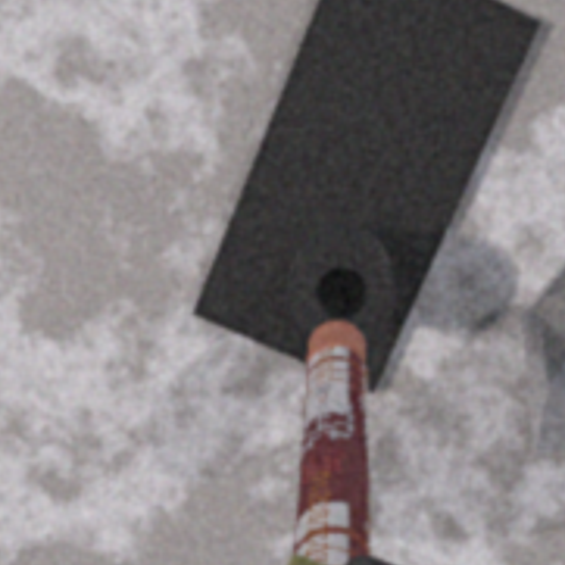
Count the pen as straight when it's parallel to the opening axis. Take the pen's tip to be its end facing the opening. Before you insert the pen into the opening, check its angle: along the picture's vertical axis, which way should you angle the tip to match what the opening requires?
Down
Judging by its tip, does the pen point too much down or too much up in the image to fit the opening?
up
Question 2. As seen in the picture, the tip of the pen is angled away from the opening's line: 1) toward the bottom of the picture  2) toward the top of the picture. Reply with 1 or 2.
2
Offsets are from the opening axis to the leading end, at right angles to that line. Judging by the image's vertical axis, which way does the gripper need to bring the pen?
Up
